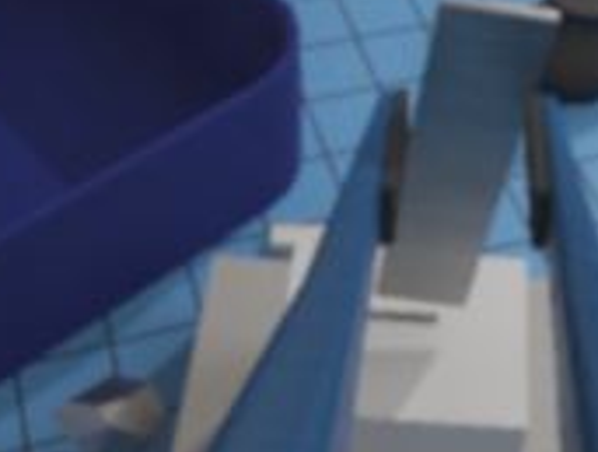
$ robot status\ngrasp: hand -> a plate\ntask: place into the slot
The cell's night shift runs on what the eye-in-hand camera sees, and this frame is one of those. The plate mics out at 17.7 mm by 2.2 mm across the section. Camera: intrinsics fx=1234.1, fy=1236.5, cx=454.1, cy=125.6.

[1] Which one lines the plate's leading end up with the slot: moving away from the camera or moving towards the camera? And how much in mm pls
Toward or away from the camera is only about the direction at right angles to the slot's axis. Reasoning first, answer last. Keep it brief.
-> Bottom at [419, 297], slot at [392, 316]
Gap along the axis ≈ 6.8 mm
Pushed straight in, it lands at [417, 318]
Its miss has a component of 0.5 px towards the camera
Scale that way ≈ 4.2 px/mm
Offset = 0.5 / 4.2 = 0.1 mm
So: 0.1 mm away
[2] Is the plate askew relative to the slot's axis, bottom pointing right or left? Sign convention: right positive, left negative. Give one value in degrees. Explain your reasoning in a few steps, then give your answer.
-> Bottom at [419, 297]
50 mm back along its center line: [465, 132]
If it were straight, that would be at [436, 116]
The difference has a component of 30.1 px right
At about 6.11 px/mm, that's 30.1 / 6.11 = 4.9 mm
Its rear end leans asin(4.9 / 50) = 6° that way, so its bottom points left
So: -6
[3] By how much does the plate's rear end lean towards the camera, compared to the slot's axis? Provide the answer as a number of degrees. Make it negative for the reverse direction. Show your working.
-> If it were straight, the plate would be seen about 36° from end-on
It's seen about 34° from end-on
Its rear end leans 36 - 34 = 2° towards the camera, so its bottom points away from the camera
So: 2
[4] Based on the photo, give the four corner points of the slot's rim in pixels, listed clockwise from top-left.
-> [346, 307], [438, 314], [437, 324], [345, 318]
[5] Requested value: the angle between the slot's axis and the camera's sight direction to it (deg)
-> 35
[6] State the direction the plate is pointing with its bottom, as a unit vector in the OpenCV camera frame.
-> [-0.17, 0.64, 0.75]
